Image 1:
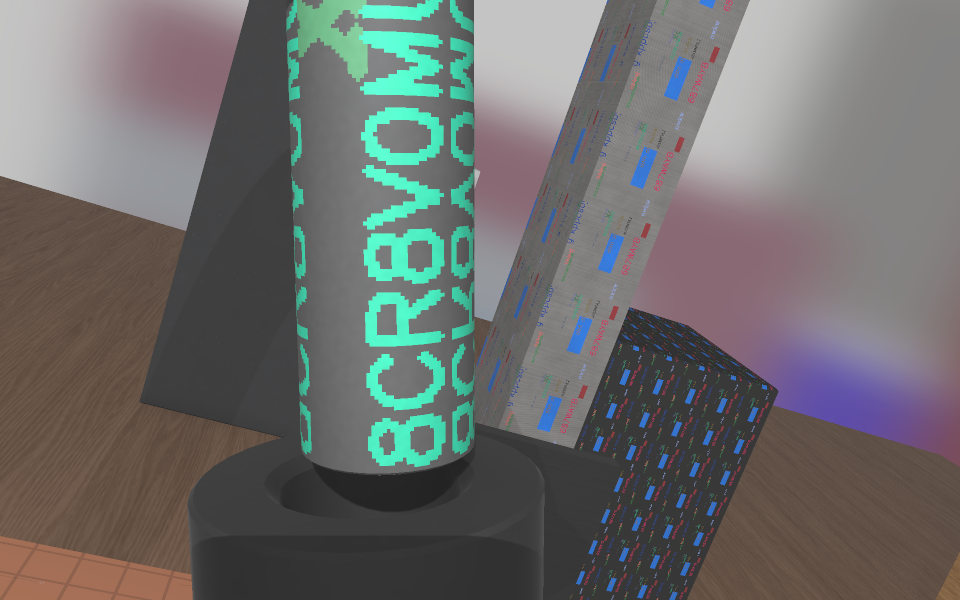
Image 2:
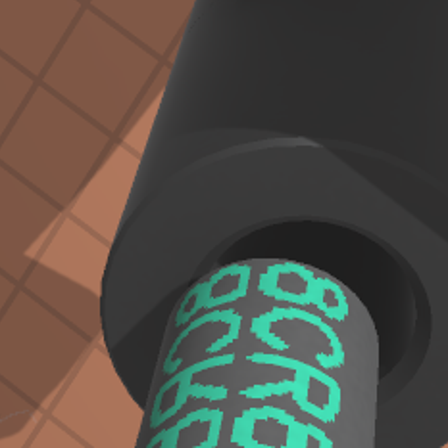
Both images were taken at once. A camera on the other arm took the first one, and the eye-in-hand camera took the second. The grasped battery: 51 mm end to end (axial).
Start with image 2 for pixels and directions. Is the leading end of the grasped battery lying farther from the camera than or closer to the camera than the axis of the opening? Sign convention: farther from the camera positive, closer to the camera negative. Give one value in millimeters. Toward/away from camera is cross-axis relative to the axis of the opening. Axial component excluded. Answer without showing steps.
0.8
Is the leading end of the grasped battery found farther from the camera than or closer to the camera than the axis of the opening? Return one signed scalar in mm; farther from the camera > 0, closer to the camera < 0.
0.8
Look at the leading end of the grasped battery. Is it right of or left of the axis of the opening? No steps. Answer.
left
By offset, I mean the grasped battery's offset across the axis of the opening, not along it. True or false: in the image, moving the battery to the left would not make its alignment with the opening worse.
False
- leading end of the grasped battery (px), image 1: [388, 447]
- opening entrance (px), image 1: [371, 475]
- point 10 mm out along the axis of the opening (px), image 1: [368, 355]
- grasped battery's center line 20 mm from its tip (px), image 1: [384, 206]
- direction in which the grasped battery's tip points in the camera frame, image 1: [0.00, 0.99, 0.15]
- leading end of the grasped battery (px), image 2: [272, 345]
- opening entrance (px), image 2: [307, 322]
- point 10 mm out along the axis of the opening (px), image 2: [294, 422]
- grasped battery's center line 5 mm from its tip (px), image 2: [264, 394]
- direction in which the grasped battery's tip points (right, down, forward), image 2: [0.02, -0.35, 0.94]
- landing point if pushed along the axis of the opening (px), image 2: [274, 328]
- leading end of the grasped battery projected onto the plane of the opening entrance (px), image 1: [389, 467]
